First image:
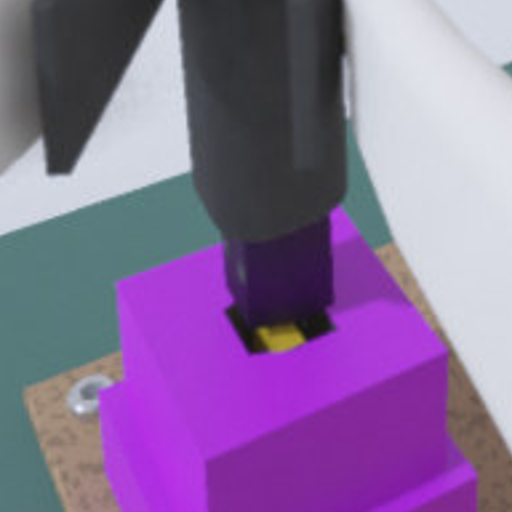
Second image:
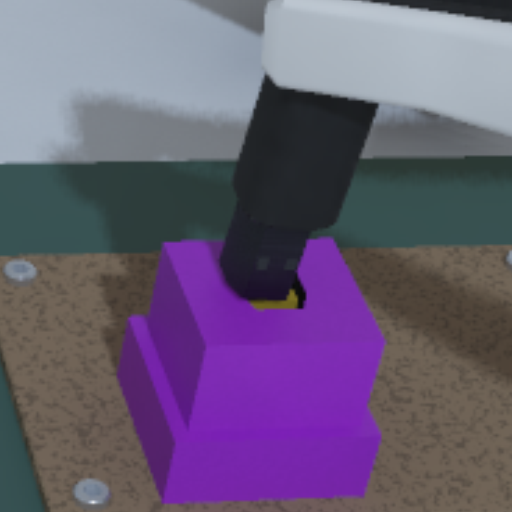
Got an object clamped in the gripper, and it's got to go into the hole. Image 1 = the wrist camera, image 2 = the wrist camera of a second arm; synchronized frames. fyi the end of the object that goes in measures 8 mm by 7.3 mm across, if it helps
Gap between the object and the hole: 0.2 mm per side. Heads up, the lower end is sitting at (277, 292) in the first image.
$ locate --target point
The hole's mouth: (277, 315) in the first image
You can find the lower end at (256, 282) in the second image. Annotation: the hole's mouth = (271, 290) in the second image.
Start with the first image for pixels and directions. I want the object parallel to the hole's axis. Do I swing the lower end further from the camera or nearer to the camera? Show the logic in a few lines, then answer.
If it were straight, the object would be seen about 48° from end-on
It's seen about 44° from end-on
Its back end leans 48 - 44 = 4° nearer to the camera, so its lower end points further from the camera
So: Nearer

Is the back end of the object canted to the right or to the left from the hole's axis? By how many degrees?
1 degree left

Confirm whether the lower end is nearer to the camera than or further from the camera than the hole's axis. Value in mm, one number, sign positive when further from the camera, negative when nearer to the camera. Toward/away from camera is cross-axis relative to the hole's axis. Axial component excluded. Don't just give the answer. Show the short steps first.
The first image: lower end at (277, 292), hole at (277, 315)
The second image: lower end at (256, 282), hole at (271, 290)
Let g be the gap along the axis, d the offset away from the first image's camera, and s the offset to the right in the first image
s ≈ 0.0 mm
In the first image it looks 1.9 mm out along the axis: 0.74 g + 0.68 d = 1.9
In the second image it looks -2.0 mm across the axis (right is positive): -1.0 d - 0.04 s = -2.0
Solving: g = 0.7 mm, d = 2.0 mm
So: 2.0

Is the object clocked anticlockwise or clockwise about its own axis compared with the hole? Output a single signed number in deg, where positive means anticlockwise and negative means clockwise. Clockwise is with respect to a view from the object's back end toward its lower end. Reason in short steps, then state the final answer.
Across its lower end, its midline runs from (237, 309) to (315, 275)
Matched to the hole, that would run from (237, 309) to (315, 275)
So it's rolled about 0°
So: 0
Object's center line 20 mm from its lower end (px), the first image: (266, 110)
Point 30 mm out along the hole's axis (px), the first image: (266, 13)
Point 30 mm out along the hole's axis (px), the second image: (323, 73)
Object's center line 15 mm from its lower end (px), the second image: (290, 181)
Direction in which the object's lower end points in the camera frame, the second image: [-0.14, 0.72, 0.68]
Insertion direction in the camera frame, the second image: [-0.06, 0.75, 0.66]
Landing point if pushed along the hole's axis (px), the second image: (255, 287)
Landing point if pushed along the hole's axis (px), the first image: (277, 298)
